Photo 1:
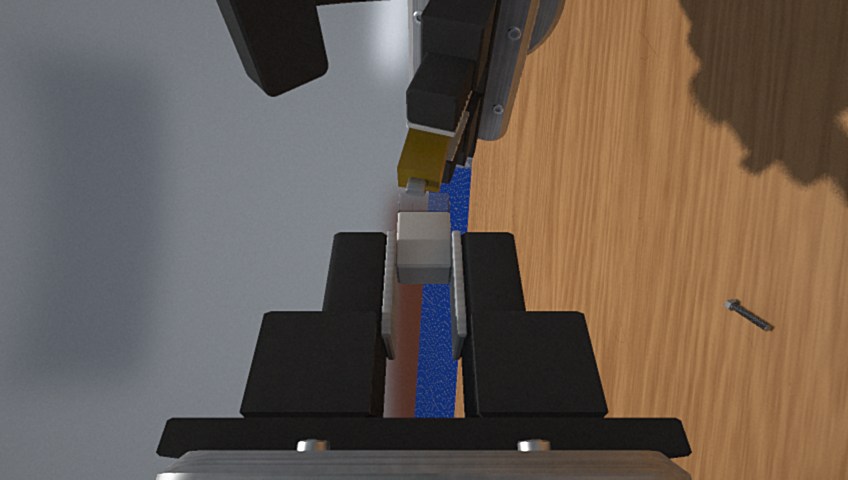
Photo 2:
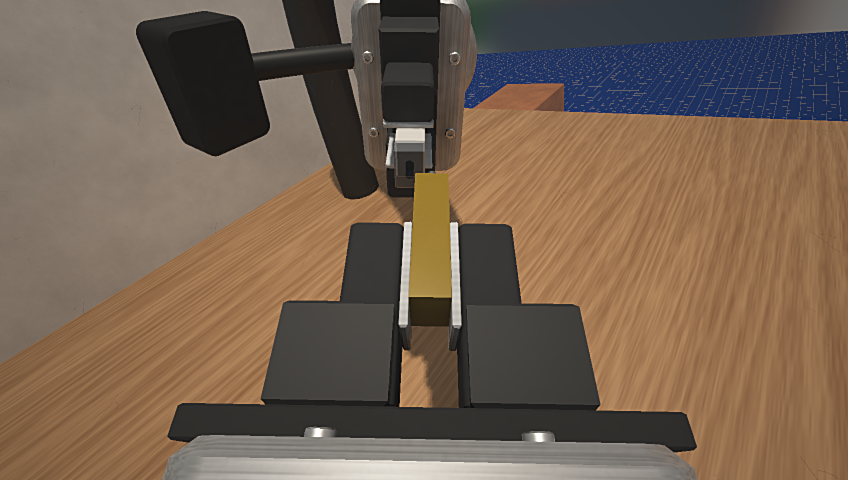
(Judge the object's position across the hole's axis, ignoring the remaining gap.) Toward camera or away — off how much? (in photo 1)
7.1 mm away from the camera.
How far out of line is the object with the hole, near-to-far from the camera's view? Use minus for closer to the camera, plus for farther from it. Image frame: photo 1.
+7.1 mm
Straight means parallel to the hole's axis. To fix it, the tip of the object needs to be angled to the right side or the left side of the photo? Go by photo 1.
It needs to be angled to the right side.
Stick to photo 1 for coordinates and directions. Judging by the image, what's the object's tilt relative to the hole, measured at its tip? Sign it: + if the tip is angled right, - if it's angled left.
-10.7°
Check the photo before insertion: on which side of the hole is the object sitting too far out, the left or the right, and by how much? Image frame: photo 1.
The left, 2.7 mm
